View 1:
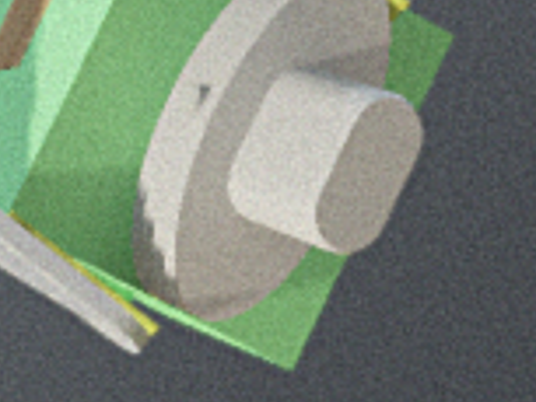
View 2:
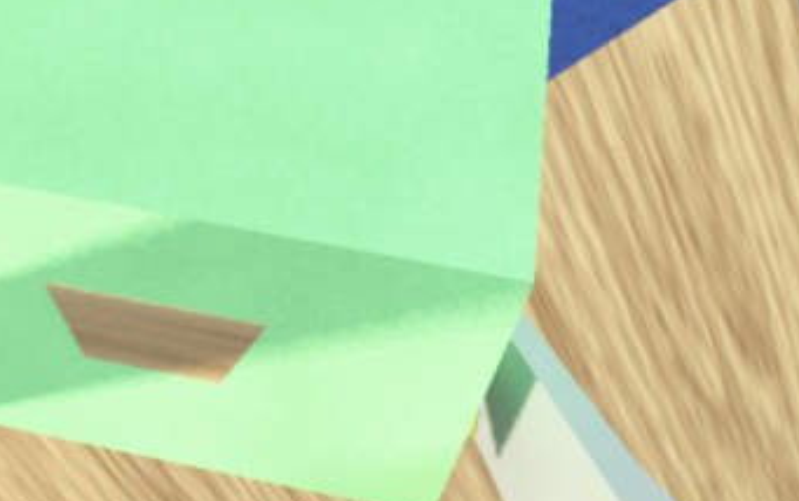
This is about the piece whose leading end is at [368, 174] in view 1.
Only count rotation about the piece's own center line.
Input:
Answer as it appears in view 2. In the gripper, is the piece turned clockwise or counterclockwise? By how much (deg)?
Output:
Clockwise, 14 degrees
